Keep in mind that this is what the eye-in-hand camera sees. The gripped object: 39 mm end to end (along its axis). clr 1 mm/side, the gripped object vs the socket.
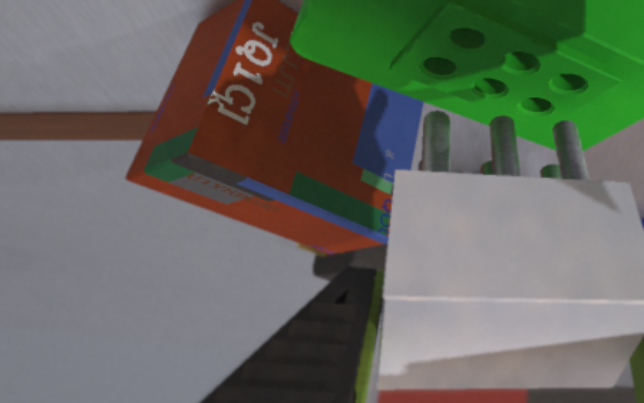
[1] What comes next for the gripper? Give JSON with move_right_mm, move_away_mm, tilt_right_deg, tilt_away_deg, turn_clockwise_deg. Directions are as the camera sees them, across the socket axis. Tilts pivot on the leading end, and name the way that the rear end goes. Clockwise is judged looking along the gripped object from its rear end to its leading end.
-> {"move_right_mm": -0.1, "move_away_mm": 0.1, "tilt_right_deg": -8, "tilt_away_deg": 18, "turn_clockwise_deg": 22}
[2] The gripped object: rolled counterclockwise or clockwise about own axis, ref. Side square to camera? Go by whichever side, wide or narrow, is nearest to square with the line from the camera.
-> Clockwise
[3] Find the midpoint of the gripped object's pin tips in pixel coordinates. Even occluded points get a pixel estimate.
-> [497, 147]
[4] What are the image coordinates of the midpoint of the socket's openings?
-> [504, 76]
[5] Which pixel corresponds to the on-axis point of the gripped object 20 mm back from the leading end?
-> [504, 235]
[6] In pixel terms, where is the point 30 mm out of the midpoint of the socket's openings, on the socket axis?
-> [489, 216]
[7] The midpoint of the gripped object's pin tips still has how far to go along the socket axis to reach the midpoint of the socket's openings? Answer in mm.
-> 16.2 mm
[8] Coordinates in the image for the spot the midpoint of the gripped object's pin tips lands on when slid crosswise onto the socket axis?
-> [496, 147]
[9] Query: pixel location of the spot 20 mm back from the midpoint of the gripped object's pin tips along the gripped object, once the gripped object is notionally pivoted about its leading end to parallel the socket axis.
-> [485, 251]
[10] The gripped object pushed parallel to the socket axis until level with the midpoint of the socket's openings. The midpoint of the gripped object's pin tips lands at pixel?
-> [504, 76]
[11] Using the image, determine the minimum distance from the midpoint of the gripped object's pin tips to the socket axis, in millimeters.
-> 0.1
